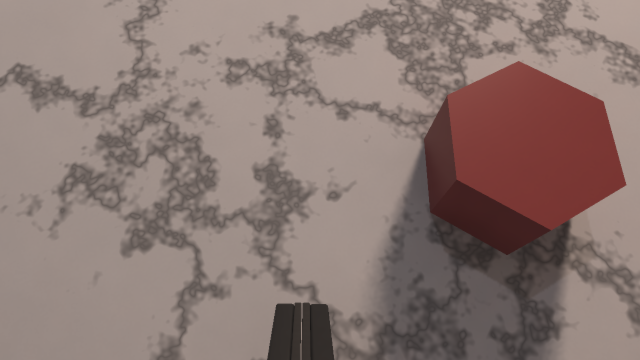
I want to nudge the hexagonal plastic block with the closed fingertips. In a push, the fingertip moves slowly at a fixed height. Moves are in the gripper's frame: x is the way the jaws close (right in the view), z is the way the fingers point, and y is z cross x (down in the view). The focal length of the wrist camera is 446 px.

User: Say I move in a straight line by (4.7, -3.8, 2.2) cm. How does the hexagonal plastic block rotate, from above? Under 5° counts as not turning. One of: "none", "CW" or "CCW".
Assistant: CW
